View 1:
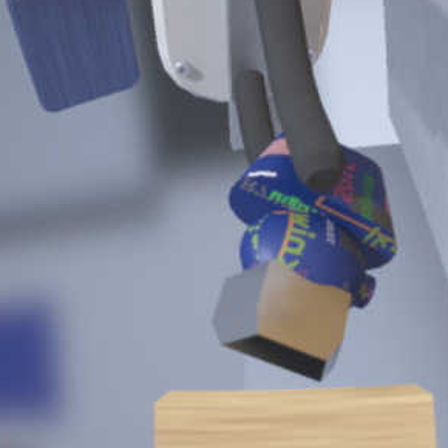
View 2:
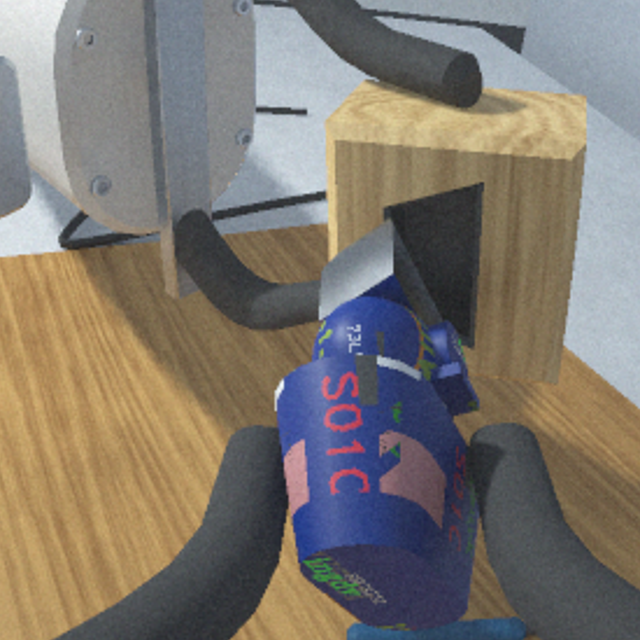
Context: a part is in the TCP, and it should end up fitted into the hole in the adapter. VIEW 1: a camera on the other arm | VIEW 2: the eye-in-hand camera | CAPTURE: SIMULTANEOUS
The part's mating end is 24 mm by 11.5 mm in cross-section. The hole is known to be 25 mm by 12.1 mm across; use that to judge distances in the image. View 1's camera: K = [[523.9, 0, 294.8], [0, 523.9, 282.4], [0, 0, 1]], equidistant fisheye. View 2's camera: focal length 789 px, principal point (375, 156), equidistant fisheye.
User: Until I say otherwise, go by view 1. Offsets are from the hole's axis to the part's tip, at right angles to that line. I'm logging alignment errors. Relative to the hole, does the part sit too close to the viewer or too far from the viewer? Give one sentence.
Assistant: It sits too close to the viewer.

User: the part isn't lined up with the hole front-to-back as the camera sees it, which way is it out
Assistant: forward, toward the camera

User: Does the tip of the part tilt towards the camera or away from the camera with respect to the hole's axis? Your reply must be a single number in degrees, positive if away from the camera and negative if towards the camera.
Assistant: -15

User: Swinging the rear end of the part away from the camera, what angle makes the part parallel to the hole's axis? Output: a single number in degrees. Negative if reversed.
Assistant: -15

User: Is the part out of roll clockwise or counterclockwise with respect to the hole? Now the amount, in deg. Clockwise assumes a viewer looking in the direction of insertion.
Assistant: Counterclockwise, 20 degrees

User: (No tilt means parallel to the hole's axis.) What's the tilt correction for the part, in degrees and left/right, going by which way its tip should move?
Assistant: 14° right

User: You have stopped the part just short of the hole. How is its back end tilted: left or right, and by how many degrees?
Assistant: Right, 14°
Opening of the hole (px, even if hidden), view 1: (289, 397)
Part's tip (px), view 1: (282, 356)
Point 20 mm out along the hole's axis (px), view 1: (286, 286)
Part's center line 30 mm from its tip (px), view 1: (315, 217)
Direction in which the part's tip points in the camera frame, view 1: [-0.20, 0.82, -0.53]
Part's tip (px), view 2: (384, 275)
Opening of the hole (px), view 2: (430, 265)
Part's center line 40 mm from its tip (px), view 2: (387, 541)
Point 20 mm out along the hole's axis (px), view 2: (399, 344)
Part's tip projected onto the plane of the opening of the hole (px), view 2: (394, 253)
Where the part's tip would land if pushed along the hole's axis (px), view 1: (283, 395)
